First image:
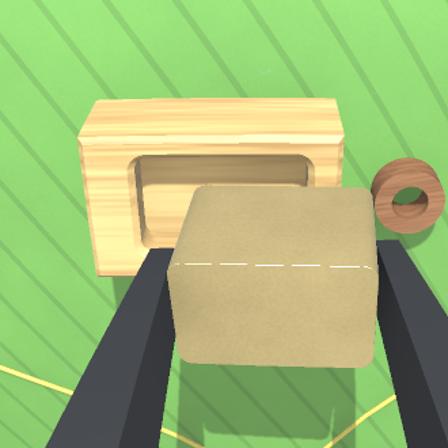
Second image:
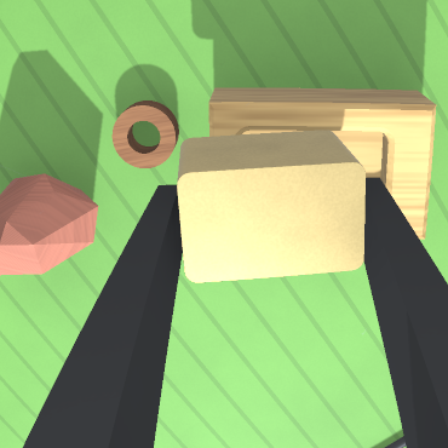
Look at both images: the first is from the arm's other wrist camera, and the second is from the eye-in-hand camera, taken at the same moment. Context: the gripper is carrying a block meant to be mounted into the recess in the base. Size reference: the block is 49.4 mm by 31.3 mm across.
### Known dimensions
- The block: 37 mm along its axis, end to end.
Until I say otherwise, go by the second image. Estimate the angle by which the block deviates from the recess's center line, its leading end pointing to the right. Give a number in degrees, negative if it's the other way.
-5
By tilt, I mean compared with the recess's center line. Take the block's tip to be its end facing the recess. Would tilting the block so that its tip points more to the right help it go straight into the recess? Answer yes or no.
yes
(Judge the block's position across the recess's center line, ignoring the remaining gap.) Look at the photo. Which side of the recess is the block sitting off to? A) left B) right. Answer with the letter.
A
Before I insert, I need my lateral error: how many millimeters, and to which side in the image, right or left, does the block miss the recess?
17.3 mm, left
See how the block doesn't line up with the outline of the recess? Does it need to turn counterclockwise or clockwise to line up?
clockwise
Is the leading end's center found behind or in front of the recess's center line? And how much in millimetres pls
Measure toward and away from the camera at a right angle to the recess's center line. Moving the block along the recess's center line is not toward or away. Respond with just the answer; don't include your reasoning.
in front, 4.7 mm
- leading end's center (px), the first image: [283, 234]
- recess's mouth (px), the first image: [221, 208]
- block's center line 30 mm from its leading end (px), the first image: [275, 299]
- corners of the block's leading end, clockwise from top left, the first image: [192, 185], [373, 187], [368, 281], [201, 278]
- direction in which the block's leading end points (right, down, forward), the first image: [0.06, -0.56, 0.83]
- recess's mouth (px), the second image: [313, 178]
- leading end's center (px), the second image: [260, 181]
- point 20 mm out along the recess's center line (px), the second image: [318, 197]
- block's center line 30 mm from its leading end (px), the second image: [271, 214]
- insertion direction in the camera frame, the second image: [-0.03, -0.32, 0.95]
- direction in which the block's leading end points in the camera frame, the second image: [-0.12, -0.31, 0.94]
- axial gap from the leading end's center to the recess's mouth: 10.6 mm
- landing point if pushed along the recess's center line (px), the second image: [260, 171]
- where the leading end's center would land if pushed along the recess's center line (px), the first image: [282, 215]
